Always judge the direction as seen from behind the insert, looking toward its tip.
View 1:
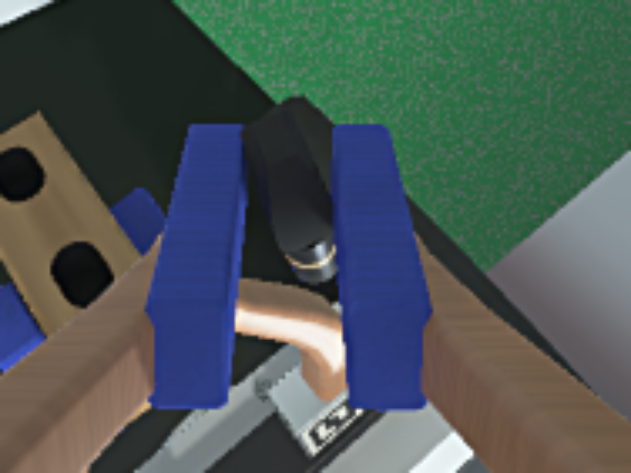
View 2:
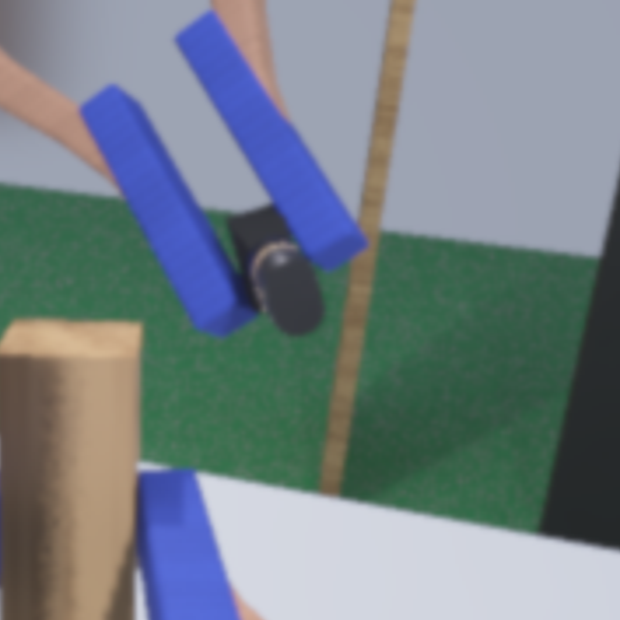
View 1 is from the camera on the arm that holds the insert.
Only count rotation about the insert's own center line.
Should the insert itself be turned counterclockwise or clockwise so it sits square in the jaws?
clockwise
